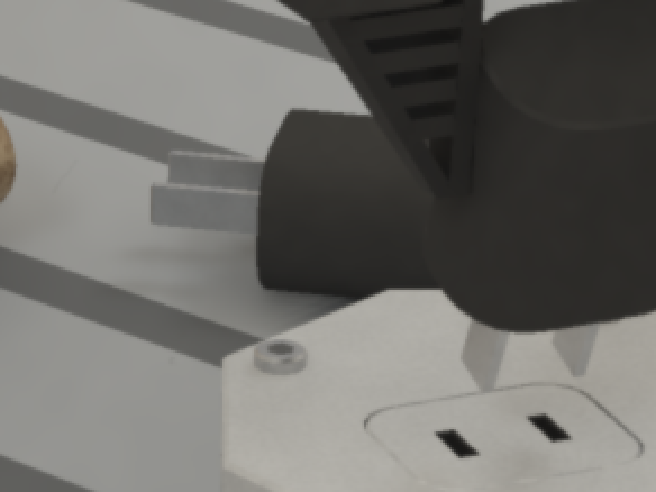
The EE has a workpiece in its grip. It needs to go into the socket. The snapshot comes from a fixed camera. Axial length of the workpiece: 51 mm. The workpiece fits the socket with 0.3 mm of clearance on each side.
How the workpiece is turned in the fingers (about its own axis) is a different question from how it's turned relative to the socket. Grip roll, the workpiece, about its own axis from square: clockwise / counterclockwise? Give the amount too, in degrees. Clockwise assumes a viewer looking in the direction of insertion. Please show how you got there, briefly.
Across its bottom, its midline runs from (470, 378) to (572, 360)
Square in the fingers, that would run from (470, 378) to (572, 360)
So it's rolled about 0°
Final answer: 0°
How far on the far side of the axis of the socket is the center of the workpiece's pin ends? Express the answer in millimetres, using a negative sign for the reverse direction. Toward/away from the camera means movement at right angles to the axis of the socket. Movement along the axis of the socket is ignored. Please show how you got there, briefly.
Bottom at (521, 369), socket at (503, 435)
Gap along the axis ≈ 9.3 mm
Pushed straight in, it lands at (518, 437)
Its miss has a component of 1.4 px toward the camera
Scale that way ≈ 3.55 px/mm
Offset = 1.4 / 3.55 = 0.4 mm
Final answer: -0.4
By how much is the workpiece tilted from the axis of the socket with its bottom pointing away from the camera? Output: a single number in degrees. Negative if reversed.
18
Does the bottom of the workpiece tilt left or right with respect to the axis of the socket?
left
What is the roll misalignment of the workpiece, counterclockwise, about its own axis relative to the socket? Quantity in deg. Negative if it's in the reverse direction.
2
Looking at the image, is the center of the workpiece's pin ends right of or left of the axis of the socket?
right
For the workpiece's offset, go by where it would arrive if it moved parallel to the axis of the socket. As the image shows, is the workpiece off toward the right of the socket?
Yes
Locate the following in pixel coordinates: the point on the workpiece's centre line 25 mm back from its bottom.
(565, 219)
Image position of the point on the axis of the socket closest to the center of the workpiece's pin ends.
(505, 367)
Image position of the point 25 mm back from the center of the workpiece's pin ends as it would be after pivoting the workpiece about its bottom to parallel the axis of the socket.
(529, 181)
